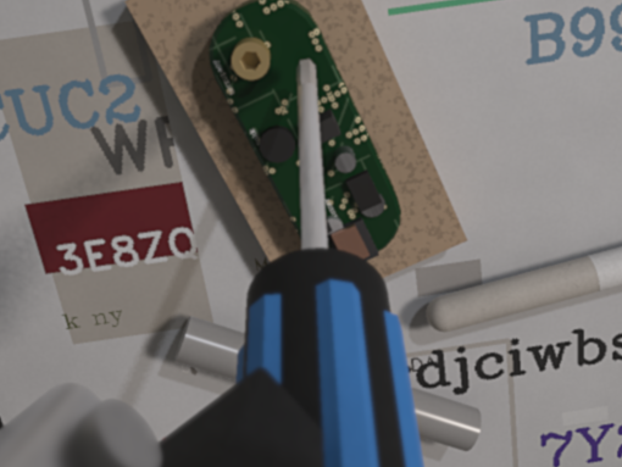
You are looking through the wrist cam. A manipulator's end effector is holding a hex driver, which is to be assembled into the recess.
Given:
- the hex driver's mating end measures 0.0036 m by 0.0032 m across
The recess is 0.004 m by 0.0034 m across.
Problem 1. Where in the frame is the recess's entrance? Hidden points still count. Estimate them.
(250, 61)

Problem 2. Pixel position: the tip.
(306, 66)

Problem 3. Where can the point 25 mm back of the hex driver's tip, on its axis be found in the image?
(309, 133)

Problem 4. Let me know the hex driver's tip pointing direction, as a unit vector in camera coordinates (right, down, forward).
[-0.06, -0.62, 0.79]

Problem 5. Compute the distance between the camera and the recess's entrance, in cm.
16.3 cm

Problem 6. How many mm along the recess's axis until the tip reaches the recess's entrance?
Unclear when looking along the axis: about 0 to 16 mm. A look from the side would help.

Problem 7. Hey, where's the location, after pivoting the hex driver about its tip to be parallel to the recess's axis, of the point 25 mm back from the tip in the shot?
(309, 96)

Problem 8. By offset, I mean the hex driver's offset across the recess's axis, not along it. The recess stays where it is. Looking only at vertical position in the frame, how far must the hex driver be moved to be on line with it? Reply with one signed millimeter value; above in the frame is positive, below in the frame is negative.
+0.7 mm

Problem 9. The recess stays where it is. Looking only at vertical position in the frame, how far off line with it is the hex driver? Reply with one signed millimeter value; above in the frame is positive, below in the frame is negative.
-0.7 mm

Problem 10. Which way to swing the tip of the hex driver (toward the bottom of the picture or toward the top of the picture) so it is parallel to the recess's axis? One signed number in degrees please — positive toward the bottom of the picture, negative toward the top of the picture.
+15.7

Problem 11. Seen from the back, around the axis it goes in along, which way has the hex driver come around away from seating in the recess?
Counterclockwise
